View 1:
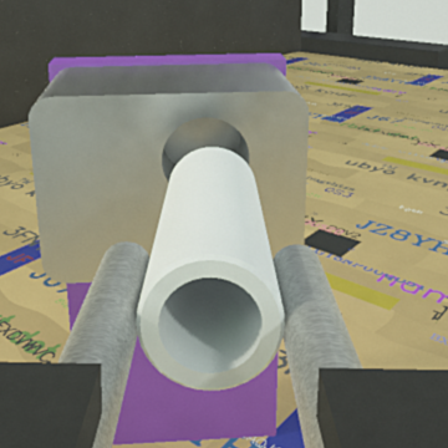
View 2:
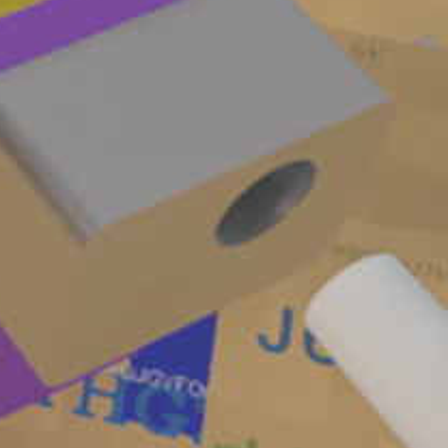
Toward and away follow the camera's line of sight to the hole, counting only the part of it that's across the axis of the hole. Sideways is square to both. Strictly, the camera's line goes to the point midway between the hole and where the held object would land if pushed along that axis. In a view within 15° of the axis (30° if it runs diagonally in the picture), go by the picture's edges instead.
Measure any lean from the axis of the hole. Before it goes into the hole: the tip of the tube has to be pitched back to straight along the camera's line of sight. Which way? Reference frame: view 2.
Toward the lens
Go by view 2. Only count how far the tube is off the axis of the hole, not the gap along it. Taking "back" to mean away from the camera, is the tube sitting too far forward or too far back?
too far forward
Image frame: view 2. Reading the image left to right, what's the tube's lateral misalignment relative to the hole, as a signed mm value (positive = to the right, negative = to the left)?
+0.9 mm
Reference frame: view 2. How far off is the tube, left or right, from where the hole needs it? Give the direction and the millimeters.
0.9 mm right
